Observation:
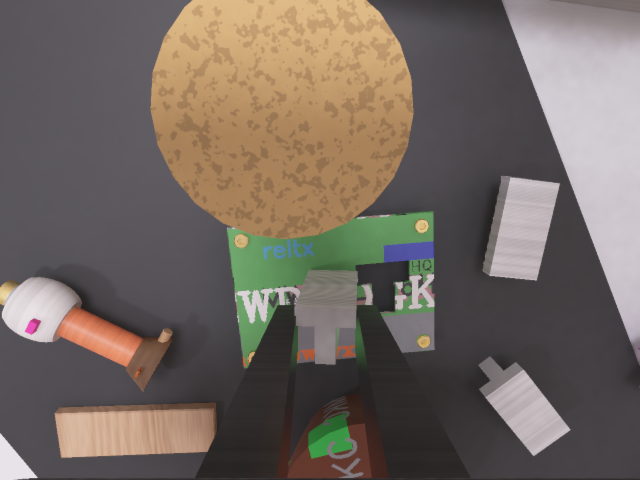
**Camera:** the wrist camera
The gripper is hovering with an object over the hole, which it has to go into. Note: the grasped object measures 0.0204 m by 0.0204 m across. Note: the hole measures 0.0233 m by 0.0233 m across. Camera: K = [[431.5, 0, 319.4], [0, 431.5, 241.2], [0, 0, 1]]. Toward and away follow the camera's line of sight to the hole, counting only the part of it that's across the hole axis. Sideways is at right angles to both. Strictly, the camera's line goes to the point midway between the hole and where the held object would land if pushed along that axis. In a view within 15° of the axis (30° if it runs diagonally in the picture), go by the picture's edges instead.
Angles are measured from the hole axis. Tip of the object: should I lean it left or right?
Left.
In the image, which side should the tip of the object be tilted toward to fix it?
Left
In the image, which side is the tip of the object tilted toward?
Right
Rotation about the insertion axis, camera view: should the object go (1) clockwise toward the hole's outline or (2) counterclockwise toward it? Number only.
2
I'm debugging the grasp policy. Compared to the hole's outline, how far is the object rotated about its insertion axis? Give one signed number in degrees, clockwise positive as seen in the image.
4°
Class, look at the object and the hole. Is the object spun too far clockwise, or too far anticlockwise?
clockwise
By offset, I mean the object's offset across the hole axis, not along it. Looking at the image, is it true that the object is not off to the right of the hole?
Yes
